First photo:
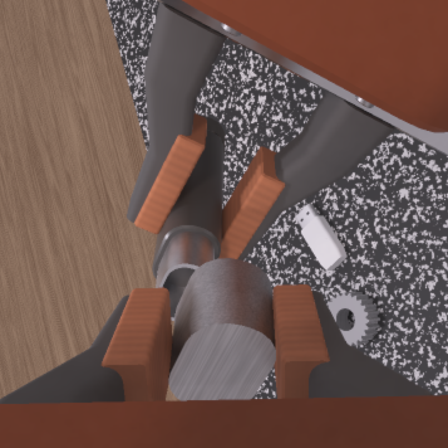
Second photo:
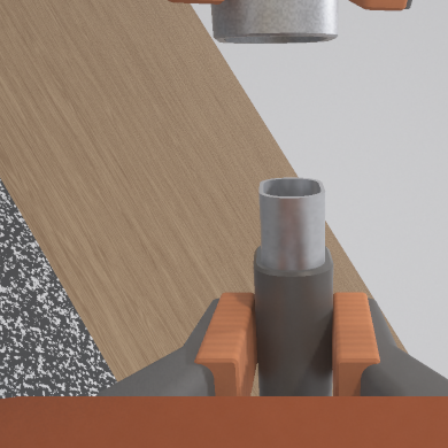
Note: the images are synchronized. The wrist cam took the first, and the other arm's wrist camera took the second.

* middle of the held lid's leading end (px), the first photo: [222, 303]
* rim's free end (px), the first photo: [182, 293]
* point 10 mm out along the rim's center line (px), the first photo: [180, 320]
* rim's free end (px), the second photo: [291, 186]
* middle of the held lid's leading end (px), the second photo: [275, 40]
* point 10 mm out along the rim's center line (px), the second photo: [290, 134]
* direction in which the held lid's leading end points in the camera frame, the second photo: [0.01, 0.93, 0.37]
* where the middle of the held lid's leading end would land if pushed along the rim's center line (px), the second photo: [280, 214]
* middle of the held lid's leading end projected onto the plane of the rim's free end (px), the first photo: [224, 232]
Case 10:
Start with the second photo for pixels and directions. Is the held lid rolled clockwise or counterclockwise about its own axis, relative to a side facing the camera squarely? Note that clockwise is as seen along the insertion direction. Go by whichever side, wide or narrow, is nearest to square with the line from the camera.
counterclockwise
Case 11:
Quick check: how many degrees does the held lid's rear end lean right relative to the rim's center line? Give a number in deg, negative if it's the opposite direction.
-1
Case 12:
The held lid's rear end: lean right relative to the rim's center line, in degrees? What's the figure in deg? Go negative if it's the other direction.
-1
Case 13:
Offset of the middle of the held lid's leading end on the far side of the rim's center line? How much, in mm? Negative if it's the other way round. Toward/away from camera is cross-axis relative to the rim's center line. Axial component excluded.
-22.0
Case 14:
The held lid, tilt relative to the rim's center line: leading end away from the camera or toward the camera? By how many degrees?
toward, 1 deg
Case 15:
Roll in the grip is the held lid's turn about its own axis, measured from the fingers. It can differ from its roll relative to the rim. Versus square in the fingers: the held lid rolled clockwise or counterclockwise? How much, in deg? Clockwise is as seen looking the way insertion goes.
clockwise, 23 deg
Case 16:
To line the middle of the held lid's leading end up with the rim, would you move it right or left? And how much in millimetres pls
right, 2.1 mm
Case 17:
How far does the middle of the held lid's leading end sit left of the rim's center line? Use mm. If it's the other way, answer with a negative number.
2.1
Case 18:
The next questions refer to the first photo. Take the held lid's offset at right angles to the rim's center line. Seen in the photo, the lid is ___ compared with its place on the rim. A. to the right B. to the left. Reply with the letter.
A
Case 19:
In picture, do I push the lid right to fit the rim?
No
